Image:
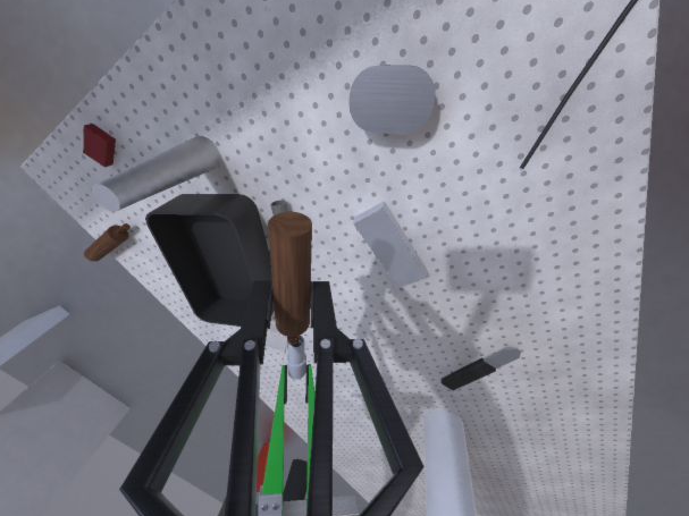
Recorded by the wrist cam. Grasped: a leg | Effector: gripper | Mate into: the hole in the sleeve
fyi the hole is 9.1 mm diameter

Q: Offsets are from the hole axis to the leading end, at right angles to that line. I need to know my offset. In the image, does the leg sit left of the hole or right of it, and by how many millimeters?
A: Left of it, 2.2 mm

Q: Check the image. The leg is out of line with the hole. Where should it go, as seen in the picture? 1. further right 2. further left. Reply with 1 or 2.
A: 1

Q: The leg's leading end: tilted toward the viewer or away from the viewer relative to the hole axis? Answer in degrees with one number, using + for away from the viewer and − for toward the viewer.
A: 0

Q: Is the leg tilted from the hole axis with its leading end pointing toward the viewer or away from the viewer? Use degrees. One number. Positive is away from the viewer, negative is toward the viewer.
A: 0

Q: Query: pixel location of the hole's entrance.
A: [296, 341]

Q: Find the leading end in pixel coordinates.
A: [293, 340]

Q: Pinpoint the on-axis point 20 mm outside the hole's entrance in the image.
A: [296, 324]

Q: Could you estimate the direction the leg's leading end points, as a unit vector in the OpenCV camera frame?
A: [-0.09, 0.72, 0.68]

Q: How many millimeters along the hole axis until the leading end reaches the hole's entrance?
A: 1.8 mm

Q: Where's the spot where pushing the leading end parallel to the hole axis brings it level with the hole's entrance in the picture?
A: [293, 341]

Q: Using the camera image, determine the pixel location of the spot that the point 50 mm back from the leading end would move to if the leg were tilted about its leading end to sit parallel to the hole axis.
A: [291, 292]

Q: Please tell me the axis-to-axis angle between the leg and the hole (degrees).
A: 0°
